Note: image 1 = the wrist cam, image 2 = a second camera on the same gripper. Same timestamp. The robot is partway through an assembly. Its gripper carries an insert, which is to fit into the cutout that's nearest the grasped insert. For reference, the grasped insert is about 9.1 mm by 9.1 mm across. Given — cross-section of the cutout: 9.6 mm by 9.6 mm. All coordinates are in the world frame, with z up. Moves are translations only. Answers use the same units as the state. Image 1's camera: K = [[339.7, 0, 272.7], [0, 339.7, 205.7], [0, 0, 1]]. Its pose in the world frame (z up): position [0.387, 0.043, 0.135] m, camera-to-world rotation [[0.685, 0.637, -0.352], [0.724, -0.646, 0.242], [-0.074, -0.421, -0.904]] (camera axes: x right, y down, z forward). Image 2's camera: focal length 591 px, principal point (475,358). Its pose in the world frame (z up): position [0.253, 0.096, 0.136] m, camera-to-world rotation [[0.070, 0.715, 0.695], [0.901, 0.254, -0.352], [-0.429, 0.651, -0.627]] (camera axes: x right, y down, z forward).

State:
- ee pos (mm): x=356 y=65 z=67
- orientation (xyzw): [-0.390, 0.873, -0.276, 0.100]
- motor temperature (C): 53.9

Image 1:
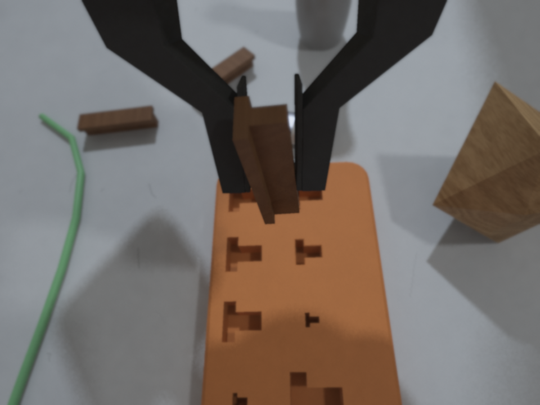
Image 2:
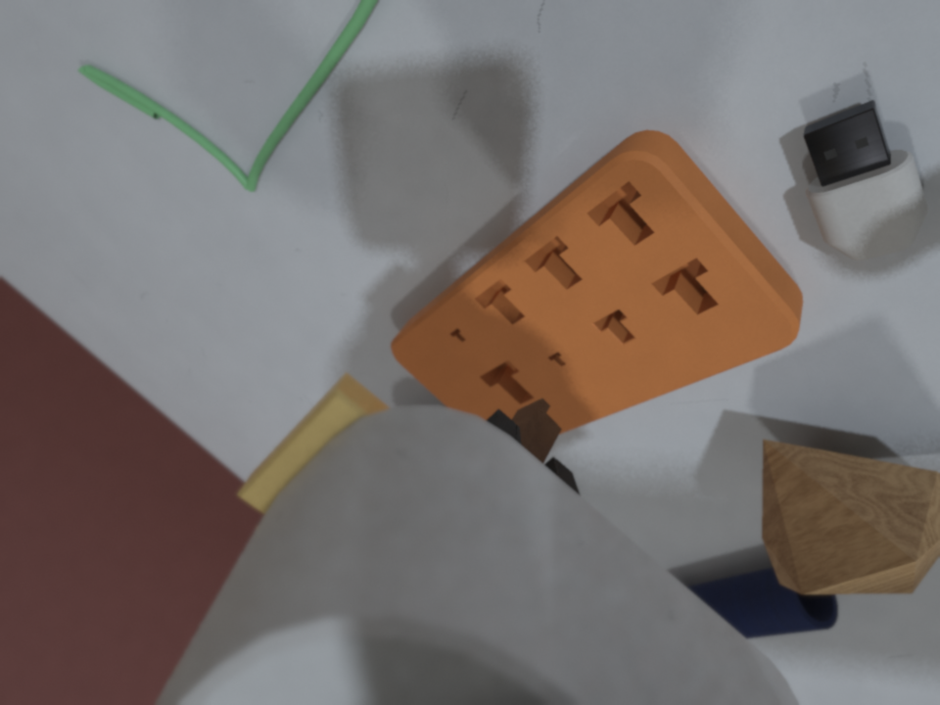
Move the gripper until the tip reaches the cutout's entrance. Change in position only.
x=5 y=6 z=-41

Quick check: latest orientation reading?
[-0.390, 0.873, -0.276, 0.100]

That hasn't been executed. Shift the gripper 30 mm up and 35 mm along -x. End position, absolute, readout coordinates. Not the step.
x=321 y=65 z=97
